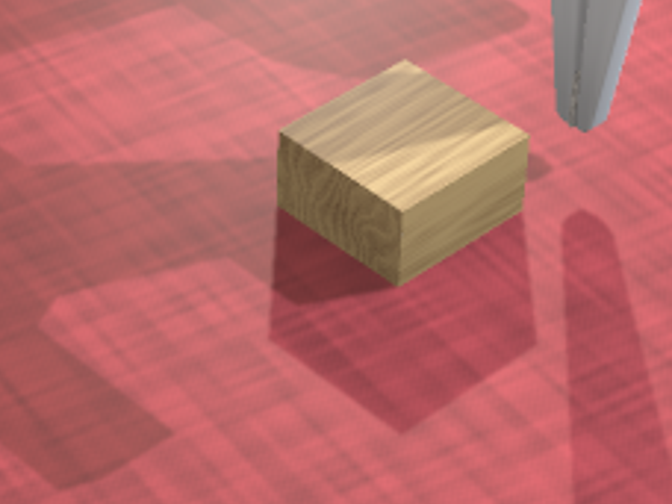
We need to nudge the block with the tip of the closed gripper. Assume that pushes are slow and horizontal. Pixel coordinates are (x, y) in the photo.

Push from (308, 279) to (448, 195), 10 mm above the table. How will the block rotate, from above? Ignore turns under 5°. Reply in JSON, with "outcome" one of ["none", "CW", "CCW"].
{"outcome": "CCW"}
